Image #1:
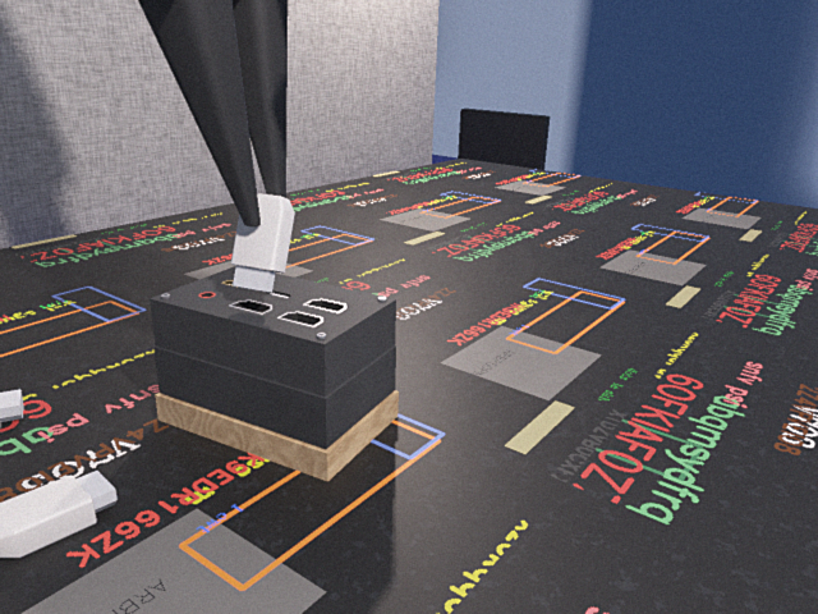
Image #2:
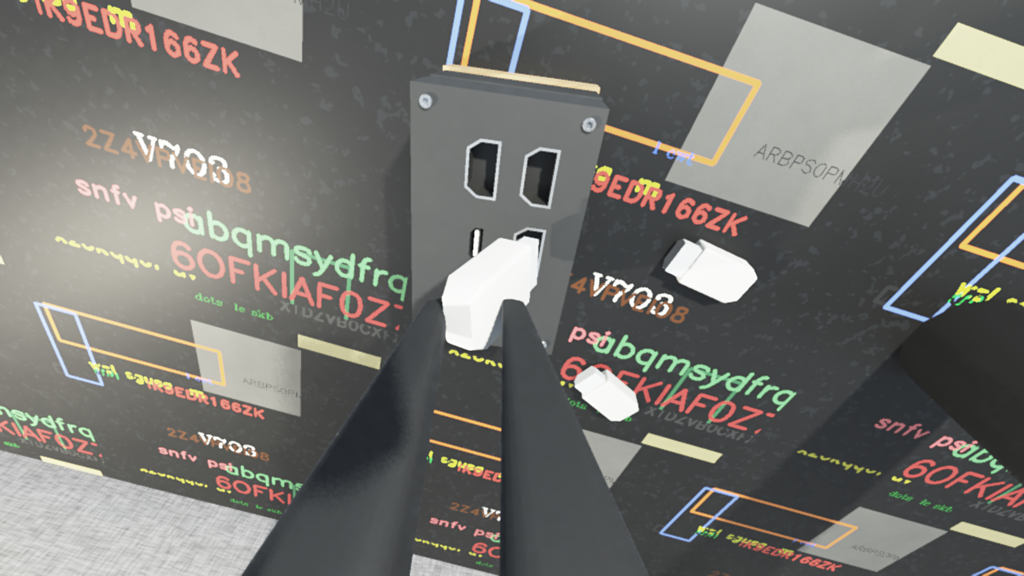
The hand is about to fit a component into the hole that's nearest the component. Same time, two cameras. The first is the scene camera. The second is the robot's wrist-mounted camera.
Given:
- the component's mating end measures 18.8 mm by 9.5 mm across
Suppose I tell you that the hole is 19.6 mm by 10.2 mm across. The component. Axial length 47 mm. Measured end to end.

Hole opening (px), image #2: (526, 252)
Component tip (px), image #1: (254, 289)
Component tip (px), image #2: (526, 259)
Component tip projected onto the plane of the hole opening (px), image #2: (527, 249)
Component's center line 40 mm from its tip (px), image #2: (469, 312)
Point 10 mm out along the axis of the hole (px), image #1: (252, 287)
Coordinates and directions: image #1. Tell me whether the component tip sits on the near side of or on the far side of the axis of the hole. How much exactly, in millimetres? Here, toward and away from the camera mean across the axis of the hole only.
Near side, 1 mm
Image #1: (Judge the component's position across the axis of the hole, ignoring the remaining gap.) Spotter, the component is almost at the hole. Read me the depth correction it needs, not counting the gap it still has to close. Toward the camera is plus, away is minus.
-1 mm
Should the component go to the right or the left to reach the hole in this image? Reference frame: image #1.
The left
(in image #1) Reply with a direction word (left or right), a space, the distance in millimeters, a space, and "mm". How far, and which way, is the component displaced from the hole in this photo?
right 1 mm
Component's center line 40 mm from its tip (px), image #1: (267, 209)
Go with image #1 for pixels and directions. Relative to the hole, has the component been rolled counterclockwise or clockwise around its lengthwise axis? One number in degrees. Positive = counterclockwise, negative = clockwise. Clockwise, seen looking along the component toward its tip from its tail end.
7
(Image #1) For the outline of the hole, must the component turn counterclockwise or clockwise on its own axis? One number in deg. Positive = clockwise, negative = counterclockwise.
7
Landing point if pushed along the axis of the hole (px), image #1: (255, 306)
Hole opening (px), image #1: (253, 306)
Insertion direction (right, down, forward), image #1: [-0.03, 0.93, 0.36]
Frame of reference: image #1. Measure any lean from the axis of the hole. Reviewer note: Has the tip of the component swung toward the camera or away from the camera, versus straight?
The tip has swung 19° toward the camera.
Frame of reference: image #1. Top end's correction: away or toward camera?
toward
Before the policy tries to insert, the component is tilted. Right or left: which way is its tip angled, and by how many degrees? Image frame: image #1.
Left, 12 degrees
